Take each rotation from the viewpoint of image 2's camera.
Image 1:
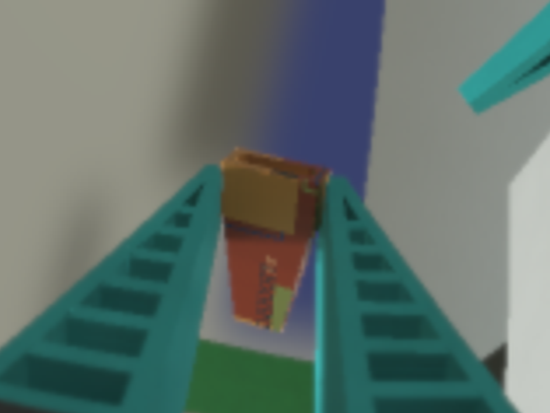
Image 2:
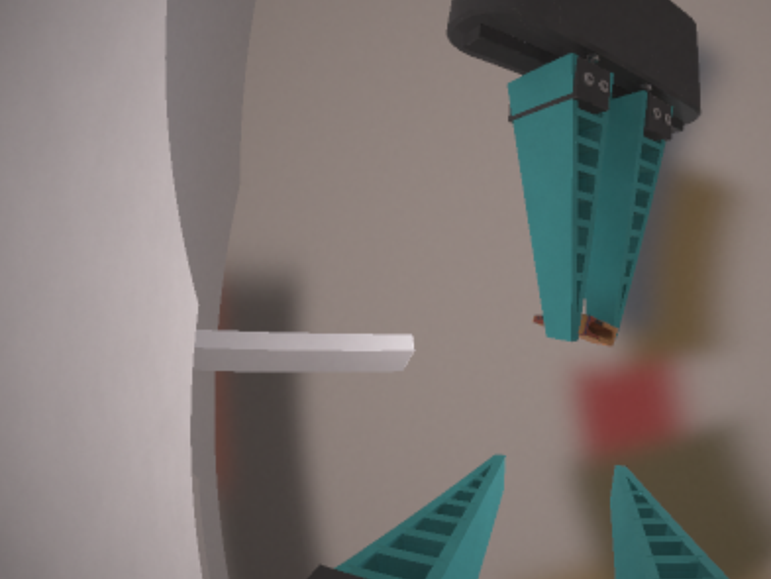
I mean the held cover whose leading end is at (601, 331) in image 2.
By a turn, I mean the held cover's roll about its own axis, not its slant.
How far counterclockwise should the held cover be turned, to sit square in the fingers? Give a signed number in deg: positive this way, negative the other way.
18
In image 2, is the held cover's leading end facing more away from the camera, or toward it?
toward
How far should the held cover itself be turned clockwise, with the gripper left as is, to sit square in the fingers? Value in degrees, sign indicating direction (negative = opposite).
-18
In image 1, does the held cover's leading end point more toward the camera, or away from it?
toward
